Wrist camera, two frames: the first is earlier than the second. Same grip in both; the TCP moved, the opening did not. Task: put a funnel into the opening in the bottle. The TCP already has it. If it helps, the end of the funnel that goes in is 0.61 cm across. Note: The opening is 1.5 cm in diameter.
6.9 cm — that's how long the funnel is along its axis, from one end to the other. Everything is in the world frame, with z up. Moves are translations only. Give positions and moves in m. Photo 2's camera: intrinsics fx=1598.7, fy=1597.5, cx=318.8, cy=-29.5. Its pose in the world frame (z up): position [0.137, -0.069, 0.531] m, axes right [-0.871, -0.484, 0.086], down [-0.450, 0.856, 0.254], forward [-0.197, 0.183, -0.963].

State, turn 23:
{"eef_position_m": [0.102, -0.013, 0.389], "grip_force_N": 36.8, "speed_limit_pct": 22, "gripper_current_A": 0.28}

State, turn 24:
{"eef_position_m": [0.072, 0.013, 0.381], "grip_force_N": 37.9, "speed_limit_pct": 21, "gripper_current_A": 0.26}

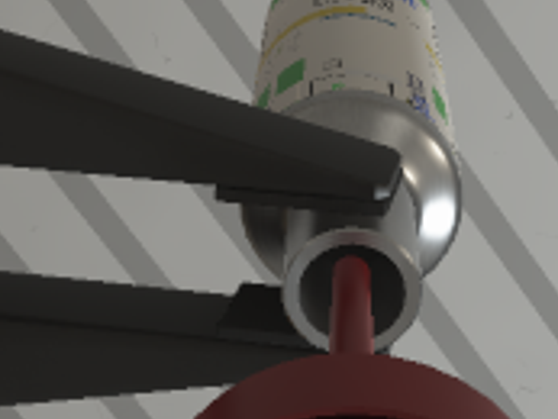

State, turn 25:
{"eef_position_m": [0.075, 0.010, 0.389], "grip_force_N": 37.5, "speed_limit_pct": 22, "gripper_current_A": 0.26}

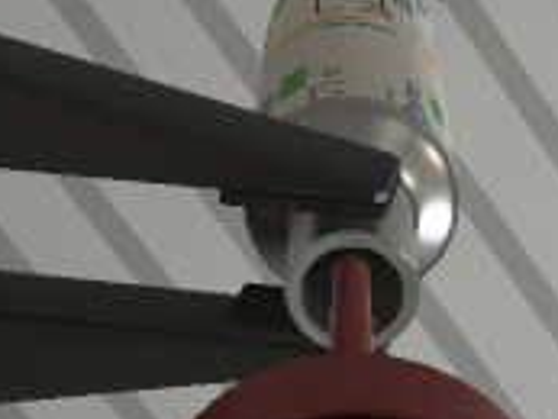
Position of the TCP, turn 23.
[0.102, -0.013, 0.389]
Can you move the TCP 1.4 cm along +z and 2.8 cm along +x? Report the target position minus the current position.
[0.028, 0.000, 0.014]
